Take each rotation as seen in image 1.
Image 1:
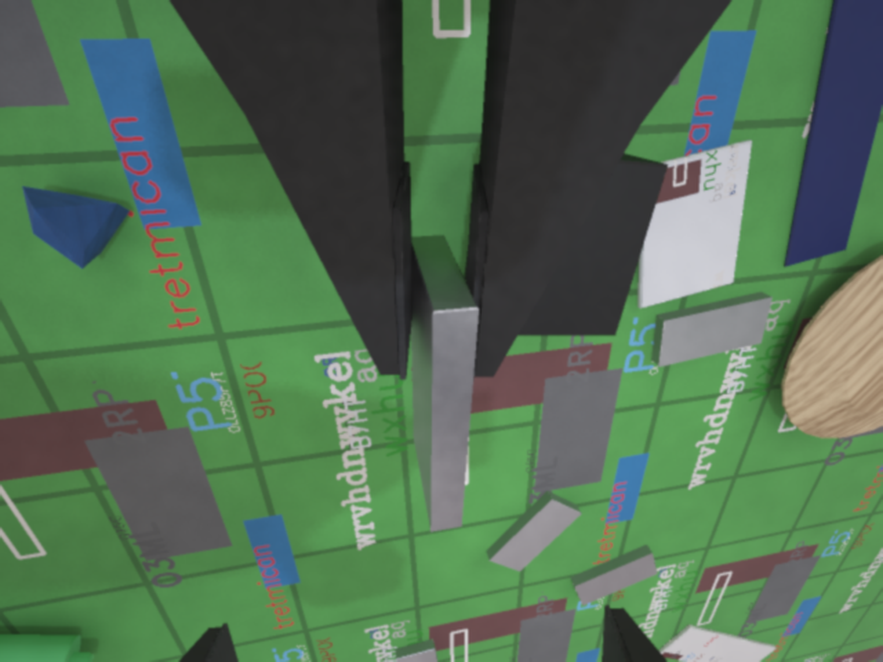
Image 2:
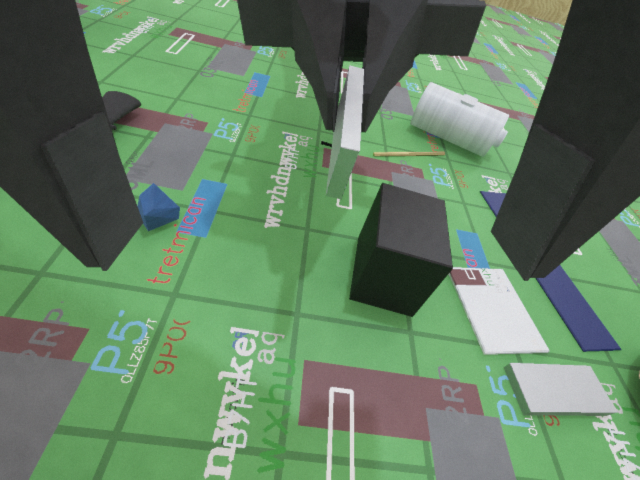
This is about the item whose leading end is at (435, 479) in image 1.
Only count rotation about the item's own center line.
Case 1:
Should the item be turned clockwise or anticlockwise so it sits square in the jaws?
clockwise
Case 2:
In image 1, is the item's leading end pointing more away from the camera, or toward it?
away
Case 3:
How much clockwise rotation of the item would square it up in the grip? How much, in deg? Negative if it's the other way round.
11
